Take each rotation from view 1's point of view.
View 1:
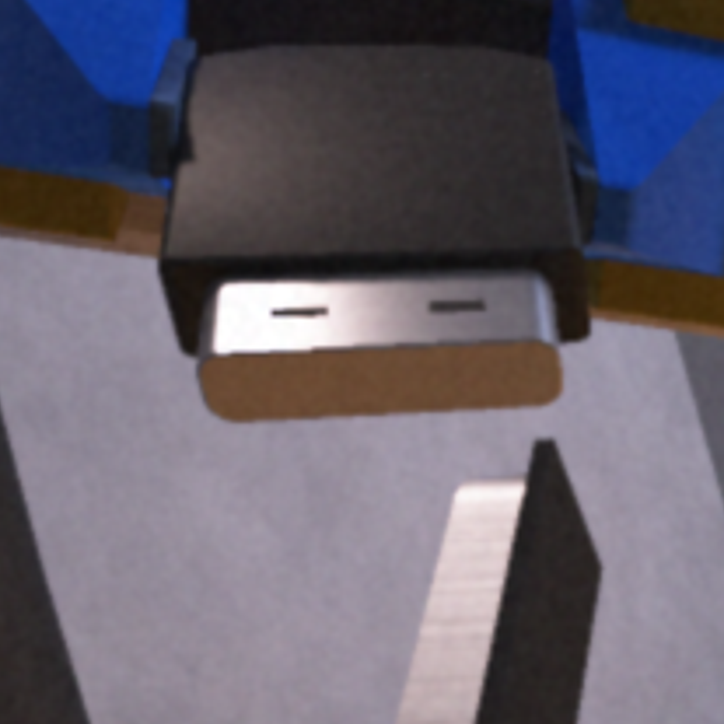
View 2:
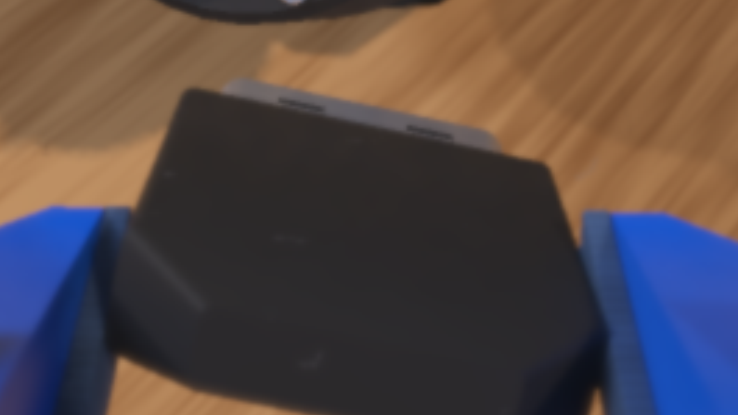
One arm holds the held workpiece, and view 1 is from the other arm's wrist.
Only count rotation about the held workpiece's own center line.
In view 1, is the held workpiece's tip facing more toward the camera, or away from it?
Toward

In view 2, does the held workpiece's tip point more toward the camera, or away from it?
Away

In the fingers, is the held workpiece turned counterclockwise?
Yes

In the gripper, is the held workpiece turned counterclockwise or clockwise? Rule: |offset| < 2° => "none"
Counterclockwise
